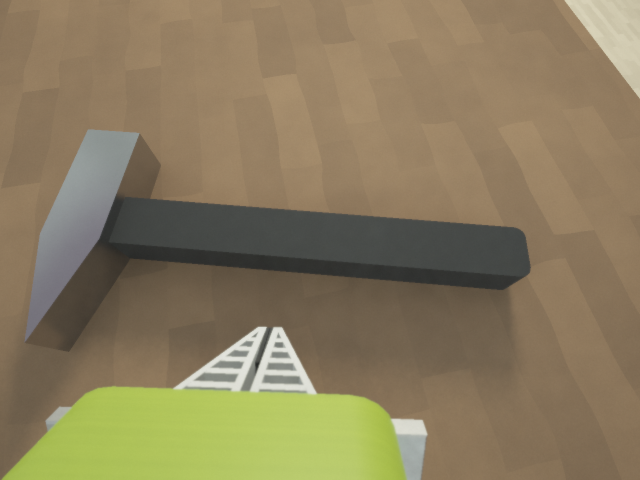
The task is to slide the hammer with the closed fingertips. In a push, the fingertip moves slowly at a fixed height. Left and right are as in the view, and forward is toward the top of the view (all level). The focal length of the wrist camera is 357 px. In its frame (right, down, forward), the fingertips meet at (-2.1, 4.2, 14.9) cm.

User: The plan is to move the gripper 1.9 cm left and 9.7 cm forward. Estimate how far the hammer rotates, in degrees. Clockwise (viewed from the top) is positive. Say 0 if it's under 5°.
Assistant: -46

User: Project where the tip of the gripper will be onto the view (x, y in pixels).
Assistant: (245, 152)

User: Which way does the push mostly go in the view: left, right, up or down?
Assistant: up

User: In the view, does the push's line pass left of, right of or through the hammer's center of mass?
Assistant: Right of it
